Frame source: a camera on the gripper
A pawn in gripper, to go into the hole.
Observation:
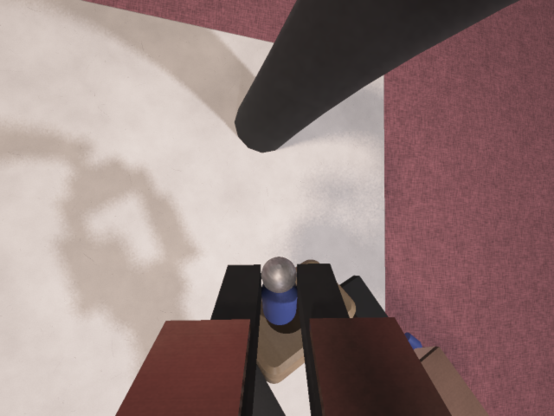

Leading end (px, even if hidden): [279, 308]
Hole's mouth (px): [286, 312]
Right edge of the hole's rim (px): [307, 314]
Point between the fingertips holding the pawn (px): [279, 277]
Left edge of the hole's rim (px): [264, 310]
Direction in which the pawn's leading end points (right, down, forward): [0.02, 0.60, 0.80]
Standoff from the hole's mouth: 1.9 mm
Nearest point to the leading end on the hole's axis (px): [286, 310]
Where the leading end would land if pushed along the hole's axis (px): [279, 310]

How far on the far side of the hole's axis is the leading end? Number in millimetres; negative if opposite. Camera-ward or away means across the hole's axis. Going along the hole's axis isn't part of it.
+0.6
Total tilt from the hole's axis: 2°
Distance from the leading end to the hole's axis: 3.0 mm
